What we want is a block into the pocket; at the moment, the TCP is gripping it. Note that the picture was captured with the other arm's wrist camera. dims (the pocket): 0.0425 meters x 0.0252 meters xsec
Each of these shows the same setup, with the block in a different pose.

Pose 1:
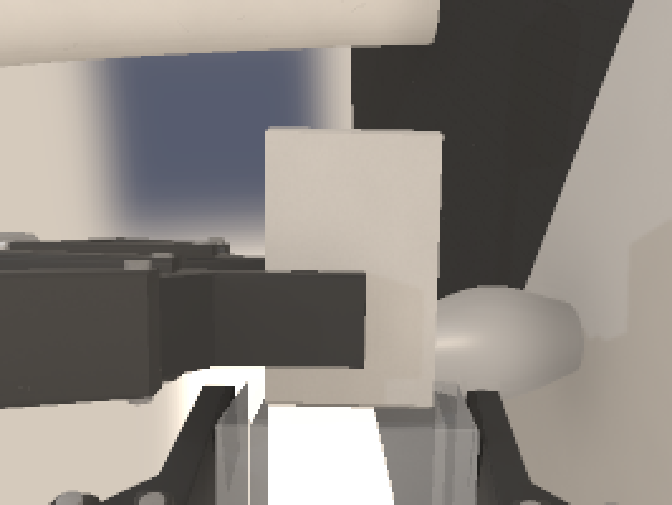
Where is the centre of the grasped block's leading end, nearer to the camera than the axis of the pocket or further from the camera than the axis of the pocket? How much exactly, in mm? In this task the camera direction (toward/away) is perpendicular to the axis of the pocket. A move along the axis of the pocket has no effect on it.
0 mm

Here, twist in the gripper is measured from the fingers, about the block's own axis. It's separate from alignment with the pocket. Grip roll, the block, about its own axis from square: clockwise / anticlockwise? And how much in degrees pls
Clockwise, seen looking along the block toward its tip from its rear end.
0°

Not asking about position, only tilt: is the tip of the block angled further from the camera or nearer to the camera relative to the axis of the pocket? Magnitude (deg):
0°

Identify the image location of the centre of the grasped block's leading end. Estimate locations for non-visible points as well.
(350, 395)

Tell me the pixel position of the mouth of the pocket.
(350, 400)

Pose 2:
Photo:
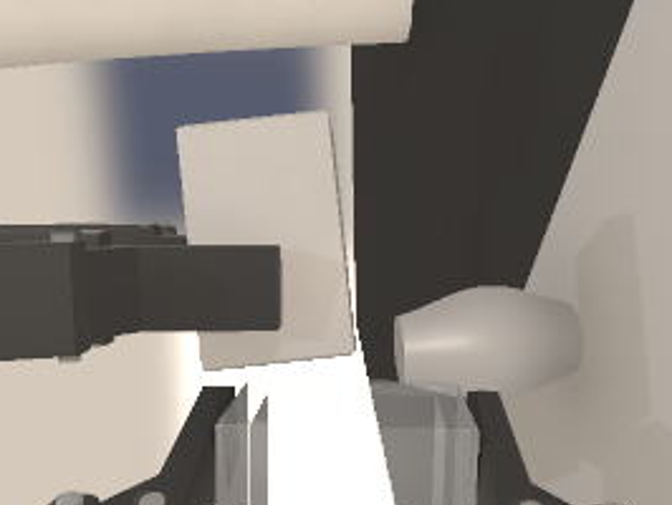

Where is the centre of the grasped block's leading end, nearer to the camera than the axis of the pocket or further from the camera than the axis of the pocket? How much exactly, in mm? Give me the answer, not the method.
15 mm further

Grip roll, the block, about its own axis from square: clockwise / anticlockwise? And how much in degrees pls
1° anticlockwise

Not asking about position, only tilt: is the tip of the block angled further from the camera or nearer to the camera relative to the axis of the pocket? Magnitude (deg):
11° nearer

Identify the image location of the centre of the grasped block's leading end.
(283, 361)

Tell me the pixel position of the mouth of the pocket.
(350, 400)

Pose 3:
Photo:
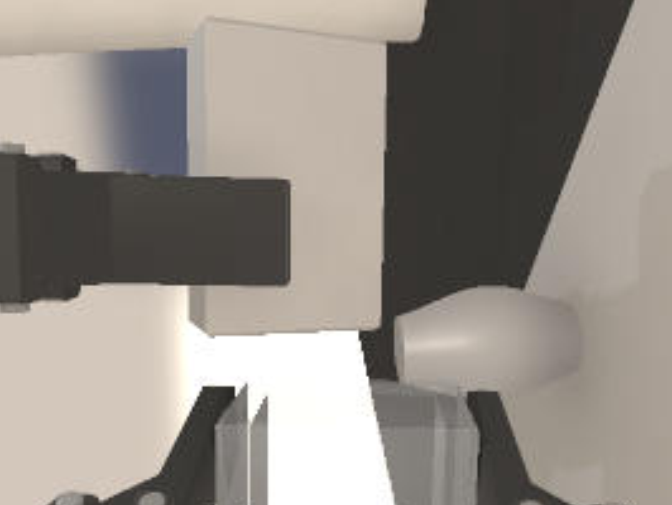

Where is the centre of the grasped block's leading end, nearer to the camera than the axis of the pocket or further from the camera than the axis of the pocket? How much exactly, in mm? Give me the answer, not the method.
9 mm nearer

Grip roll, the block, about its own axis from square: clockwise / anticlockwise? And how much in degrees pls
24° anticlockwise

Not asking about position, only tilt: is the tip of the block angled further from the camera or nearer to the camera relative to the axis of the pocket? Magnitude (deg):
2° nearer

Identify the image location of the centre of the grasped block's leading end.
(283, 327)

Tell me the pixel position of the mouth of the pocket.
(350, 400)

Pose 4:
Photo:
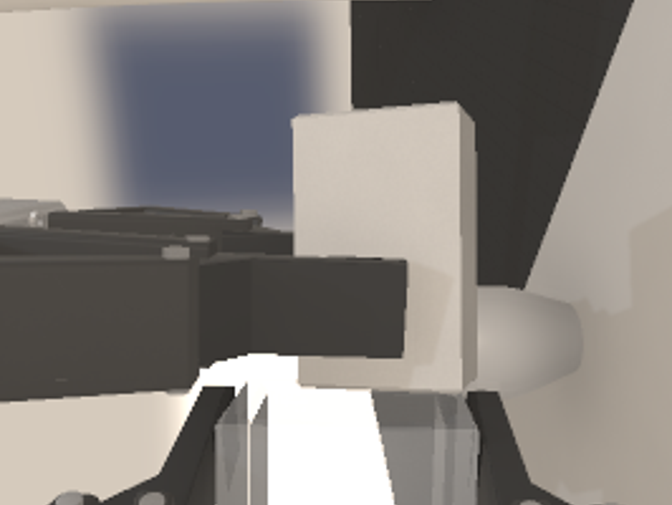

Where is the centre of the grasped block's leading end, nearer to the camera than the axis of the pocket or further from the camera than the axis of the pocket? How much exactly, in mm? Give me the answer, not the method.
4 mm nearer

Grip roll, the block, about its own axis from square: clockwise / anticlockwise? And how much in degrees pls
17° clockwise

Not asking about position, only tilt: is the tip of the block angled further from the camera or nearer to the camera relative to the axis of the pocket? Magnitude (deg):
6° nearer

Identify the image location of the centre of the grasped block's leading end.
(389, 384)

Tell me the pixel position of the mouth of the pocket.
(350, 400)

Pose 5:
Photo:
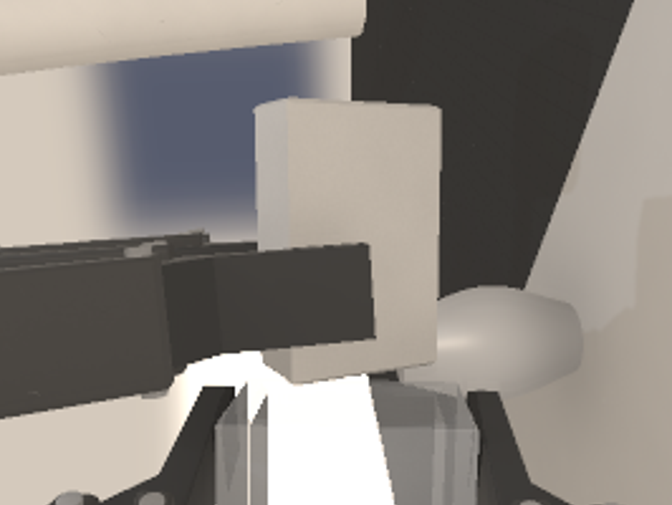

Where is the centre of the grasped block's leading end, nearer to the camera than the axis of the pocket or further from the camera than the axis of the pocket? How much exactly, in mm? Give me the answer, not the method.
4 mm further

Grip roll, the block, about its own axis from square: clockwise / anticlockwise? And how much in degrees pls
22° anticlockwise

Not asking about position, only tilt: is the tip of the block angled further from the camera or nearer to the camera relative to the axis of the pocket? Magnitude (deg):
2° further

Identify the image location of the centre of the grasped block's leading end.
(348, 365)

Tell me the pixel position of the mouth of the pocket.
(350, 400)

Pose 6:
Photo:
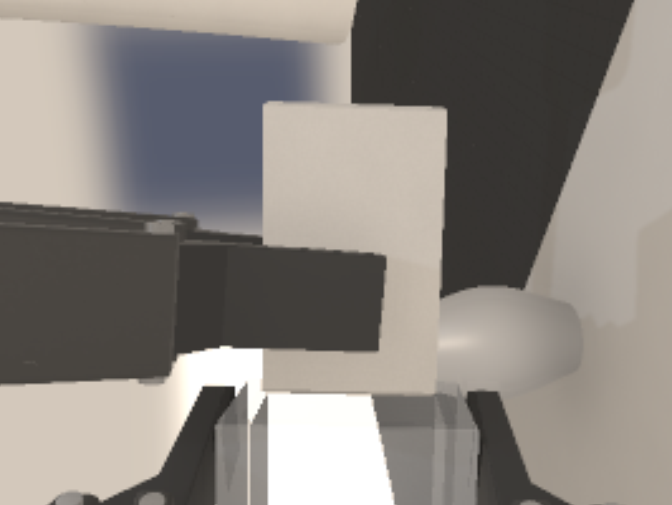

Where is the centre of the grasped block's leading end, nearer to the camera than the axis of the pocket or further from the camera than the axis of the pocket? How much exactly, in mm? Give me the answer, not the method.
6 mm nearer

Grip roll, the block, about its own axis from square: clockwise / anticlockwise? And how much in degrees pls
10° clockwise

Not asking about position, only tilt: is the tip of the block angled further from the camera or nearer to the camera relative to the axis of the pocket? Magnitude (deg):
1° nearer

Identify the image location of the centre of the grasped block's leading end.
(349, 383)

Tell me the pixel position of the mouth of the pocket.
(350, 400)

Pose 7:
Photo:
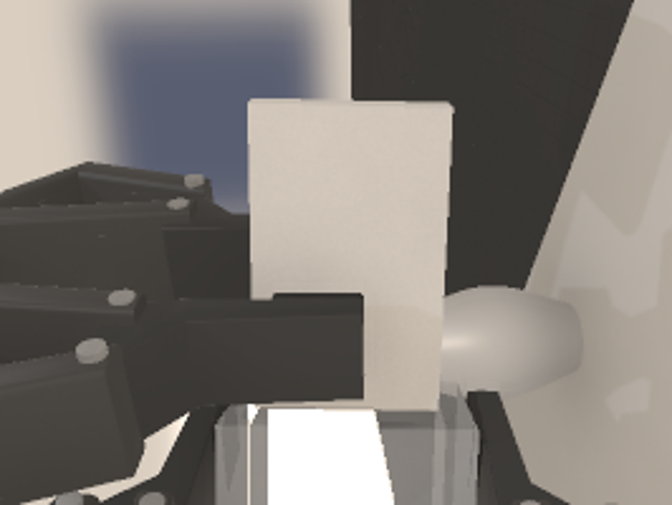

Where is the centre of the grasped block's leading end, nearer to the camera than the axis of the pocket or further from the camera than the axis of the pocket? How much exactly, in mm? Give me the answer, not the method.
14 mm nearer

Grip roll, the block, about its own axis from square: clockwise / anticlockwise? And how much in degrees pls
0°

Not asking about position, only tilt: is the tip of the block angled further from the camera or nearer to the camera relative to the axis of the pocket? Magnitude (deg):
6° further

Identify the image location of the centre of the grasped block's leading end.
(348, 393)

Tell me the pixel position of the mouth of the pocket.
(350, 400)

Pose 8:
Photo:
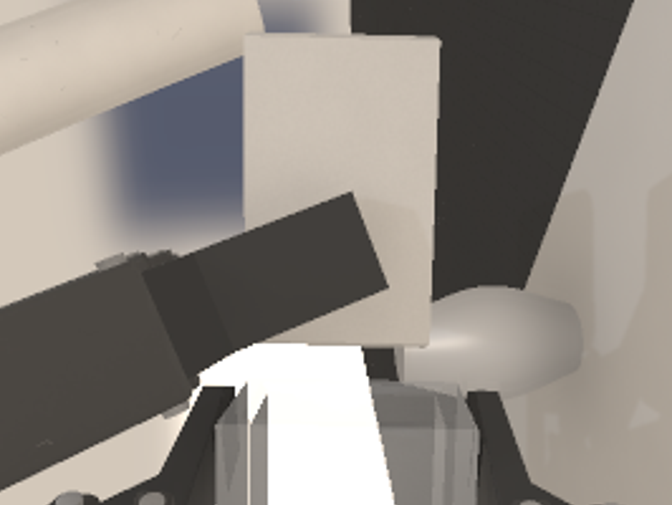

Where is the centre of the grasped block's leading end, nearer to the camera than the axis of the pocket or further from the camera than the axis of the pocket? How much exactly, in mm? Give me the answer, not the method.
12 mm nearer

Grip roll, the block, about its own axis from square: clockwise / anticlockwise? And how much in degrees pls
10° clockwise

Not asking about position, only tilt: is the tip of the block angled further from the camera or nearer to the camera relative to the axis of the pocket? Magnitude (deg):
0°

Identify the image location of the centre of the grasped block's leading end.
(339, 336)

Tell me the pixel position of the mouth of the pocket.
(350, 400)
